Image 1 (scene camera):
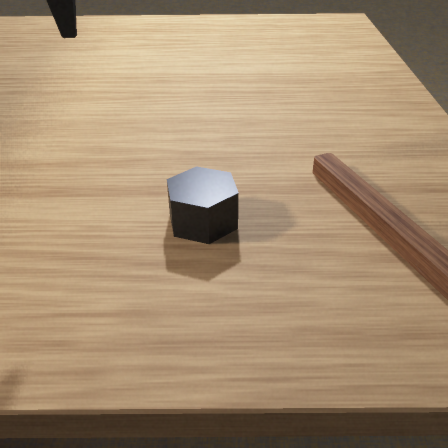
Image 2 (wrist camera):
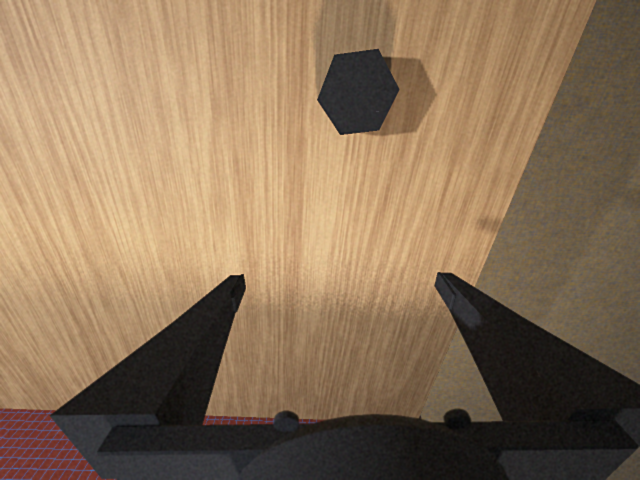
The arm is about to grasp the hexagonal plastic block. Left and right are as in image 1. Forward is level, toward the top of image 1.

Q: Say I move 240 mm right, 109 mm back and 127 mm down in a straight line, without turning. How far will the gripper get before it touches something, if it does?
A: All the way
